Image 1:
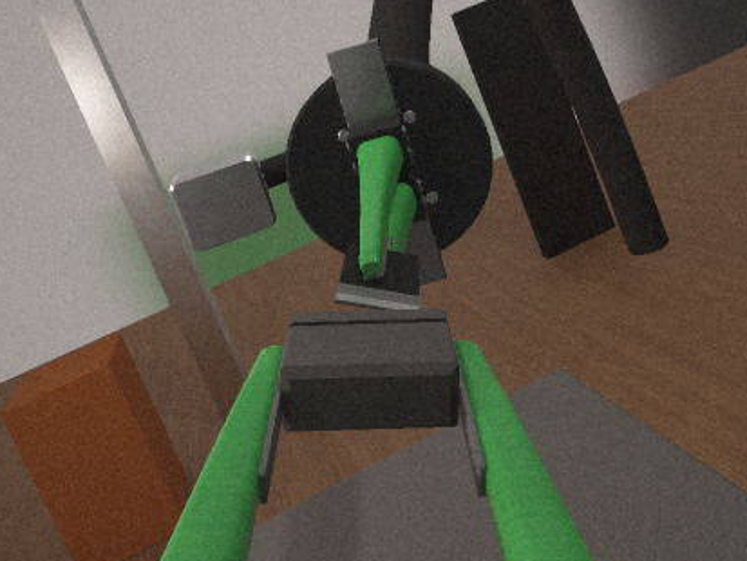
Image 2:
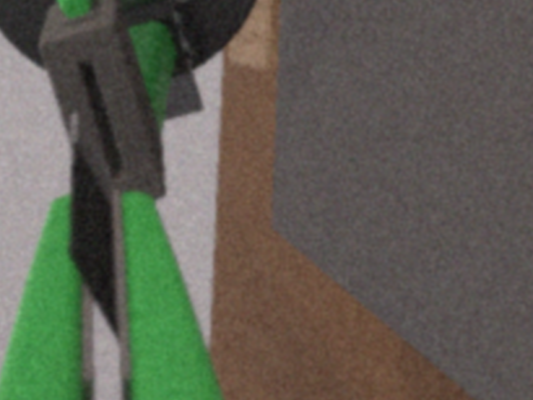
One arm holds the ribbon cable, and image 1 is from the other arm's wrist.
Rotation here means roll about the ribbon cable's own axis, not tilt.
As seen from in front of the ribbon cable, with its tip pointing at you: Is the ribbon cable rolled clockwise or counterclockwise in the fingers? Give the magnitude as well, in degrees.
Clockwise, 26°
